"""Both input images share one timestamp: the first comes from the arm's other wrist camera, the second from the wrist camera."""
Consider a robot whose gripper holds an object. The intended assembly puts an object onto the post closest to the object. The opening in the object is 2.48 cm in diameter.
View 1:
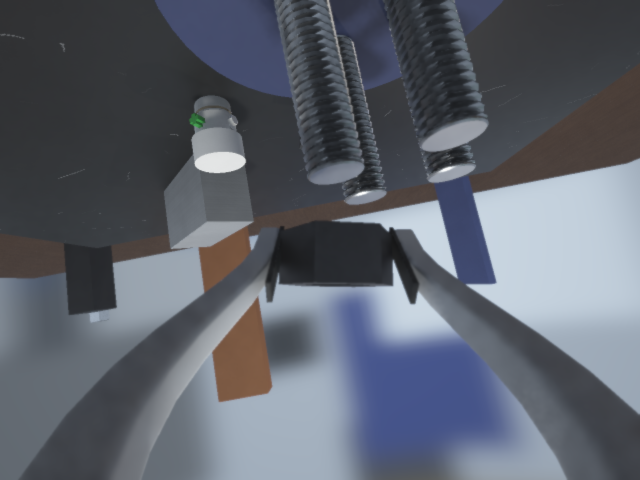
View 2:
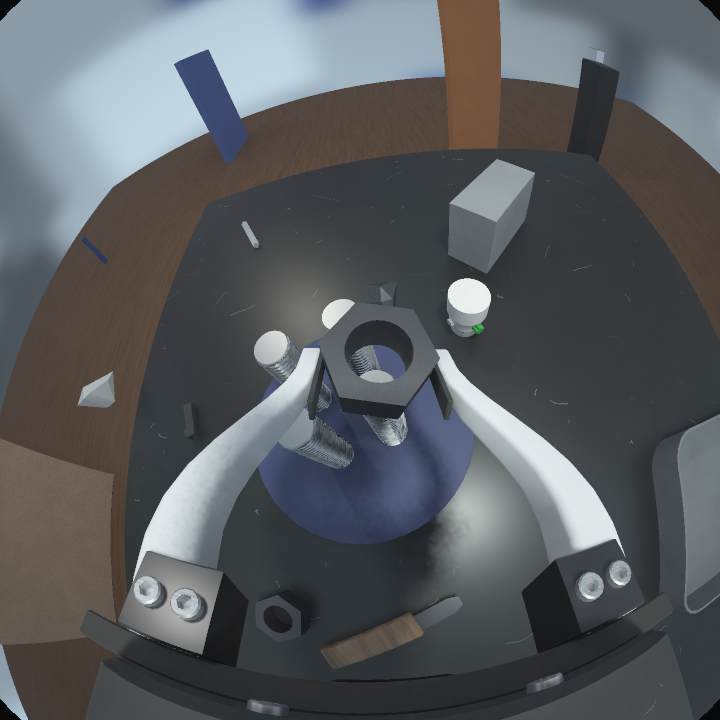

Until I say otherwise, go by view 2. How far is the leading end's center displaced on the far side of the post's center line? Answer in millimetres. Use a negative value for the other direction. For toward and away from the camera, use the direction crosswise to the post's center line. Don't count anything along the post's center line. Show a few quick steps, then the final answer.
View 2: leading end at (376, 371), post at (374, 390)
View 1: leading end at (337, 232), post at (336, 174)
Let g be the gap along the axis, d the offset away from view 2's camera, and s the offset to the right in view 2
s ≈ 3.8 mm
In view 2 it looks 7.0 mm out along the axis: 0.37 g + 0.93 d - 0.03 s = 7.0
In view 1 it looks 21.9 mm out along the axis: 0.94 g + 0.32 d + 0.07 s = 21.9
Solving: g = 23.6 mm, d = -1.7 mm
=> -1.7
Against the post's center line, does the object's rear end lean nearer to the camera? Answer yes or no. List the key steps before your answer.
Leading end at (376, 371)
20 mm back along its center line: (379, 350)
If it were straight, that would be at (368, 349)
The difference has a component of 4.6 px nearer to the camera
At about 2.45 px/mm, that's 4.6 / 2.45 = 1.9 mm
Its rear end leans asin(1.9 / 20) = 5° that way, so its leading end points further from the camera
=> Yes
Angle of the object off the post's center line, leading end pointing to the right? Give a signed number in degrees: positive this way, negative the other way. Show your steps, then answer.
Leading end at (376, 371)
20 mm back along its center line: (379, 350)
If it were straight, that would be at (368, 349)
The difference has a component of 9.7 px to the right
At about 2.8 px/mm, that's 9.7 / 2.8 = 3.5 mm
Its rear end leans asin(3.5 / 20) = 10° that way, so its leading end points to the left
=> -10
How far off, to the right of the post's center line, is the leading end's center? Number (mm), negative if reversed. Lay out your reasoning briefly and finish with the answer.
Leading end at (376, 371), post at (374, 390)
Gap along the axis ≈ 23.5 mm
Pushed straight on, it lands at (383, 390)
Its miss has a component of 7.8 px to the right
Scale that way ≈ 2.06 px/mm
Offset = 7.8 / 2.06 = 3.8 mm
=> +3.8
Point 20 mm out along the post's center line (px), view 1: (346, 222)
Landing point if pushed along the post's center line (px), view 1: (326, 176)
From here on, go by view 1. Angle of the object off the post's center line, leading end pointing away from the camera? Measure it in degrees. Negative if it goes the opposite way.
+3
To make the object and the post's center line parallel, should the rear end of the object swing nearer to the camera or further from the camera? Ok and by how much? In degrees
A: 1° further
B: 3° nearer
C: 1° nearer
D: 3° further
D
